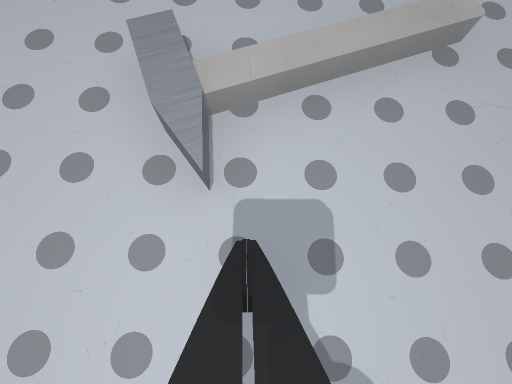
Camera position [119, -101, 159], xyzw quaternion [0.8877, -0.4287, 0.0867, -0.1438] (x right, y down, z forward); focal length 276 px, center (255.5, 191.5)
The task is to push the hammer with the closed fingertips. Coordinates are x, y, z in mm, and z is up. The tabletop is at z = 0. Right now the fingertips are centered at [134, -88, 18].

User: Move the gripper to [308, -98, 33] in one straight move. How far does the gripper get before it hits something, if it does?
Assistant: All the way

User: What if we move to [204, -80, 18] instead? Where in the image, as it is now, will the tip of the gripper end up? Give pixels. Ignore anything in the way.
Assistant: [311, 143]

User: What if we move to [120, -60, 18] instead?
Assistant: [186, 234]
